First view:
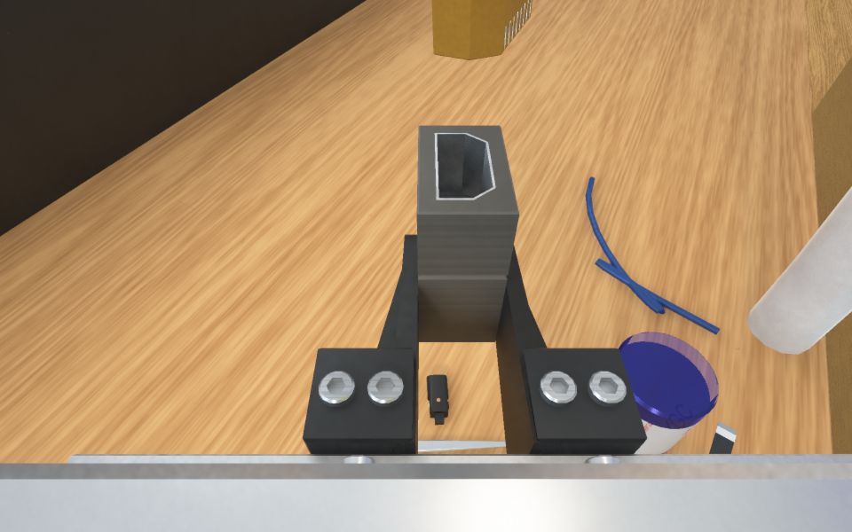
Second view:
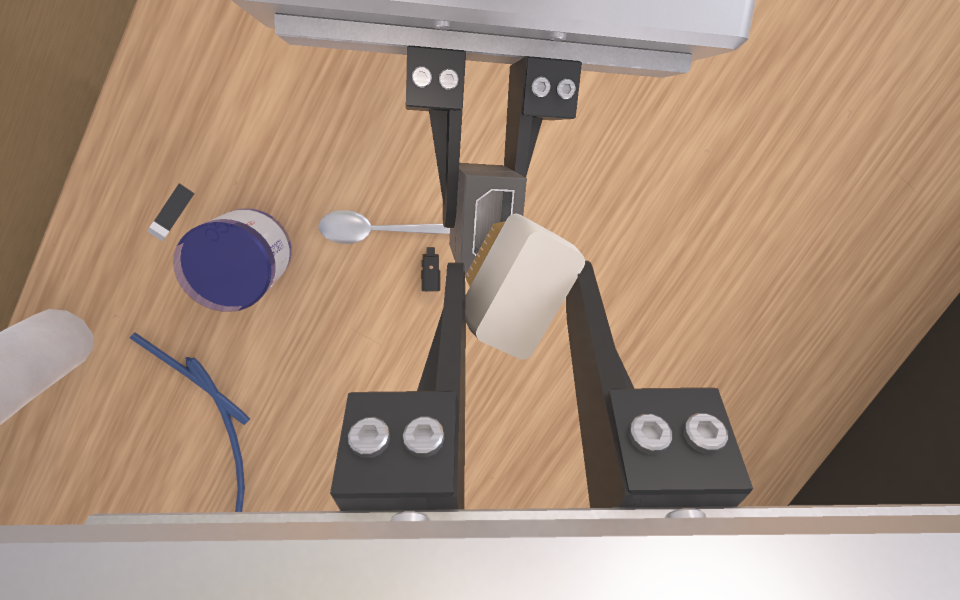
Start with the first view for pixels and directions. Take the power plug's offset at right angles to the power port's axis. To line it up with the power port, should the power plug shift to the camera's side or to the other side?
the camera's side
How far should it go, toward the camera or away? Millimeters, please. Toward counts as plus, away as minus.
+3.5 mm
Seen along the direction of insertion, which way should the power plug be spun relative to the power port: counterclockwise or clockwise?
It should be spun counterclockwise.
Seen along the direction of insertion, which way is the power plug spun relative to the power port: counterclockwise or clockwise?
It's spun clockwise.
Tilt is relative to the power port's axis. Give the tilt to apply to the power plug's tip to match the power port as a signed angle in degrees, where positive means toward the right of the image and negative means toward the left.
-2.5°
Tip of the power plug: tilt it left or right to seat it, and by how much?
Left by 2.5°
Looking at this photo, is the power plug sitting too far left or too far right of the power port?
It's sitting too far right.
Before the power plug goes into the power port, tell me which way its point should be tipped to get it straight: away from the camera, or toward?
Toward
